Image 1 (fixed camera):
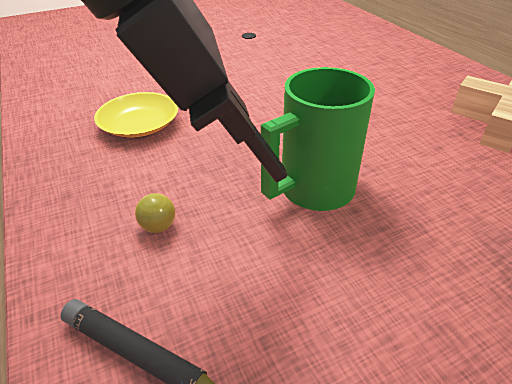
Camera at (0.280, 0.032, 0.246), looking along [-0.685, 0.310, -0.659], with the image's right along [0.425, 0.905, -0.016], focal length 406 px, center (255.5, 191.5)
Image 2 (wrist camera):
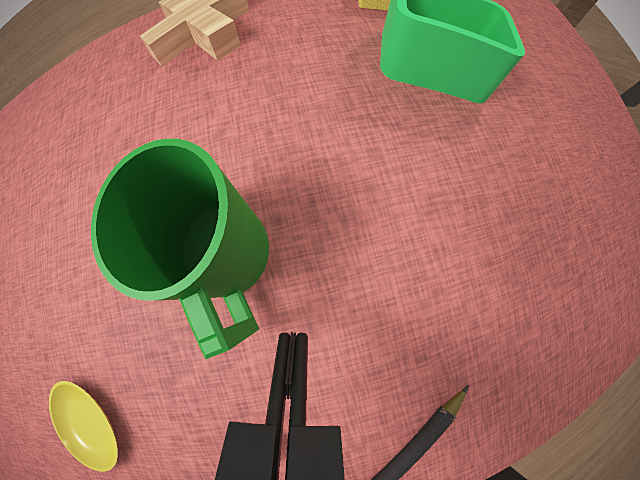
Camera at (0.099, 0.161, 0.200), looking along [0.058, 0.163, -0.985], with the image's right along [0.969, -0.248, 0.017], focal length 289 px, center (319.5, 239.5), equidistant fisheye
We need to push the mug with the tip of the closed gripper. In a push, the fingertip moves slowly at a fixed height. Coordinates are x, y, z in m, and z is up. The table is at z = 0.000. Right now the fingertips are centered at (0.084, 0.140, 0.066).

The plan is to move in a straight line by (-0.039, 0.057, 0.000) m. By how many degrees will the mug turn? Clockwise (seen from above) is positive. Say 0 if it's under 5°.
0

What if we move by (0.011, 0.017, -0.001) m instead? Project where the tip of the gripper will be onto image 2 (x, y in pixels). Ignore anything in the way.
(306, 300)

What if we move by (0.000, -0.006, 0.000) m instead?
(296, 352)

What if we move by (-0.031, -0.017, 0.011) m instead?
(234, 393)

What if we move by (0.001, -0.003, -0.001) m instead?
(297, 346)

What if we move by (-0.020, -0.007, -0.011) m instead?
(259, 357)

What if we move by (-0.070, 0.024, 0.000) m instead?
(152, 318)

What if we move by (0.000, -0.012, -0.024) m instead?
(302, 354)
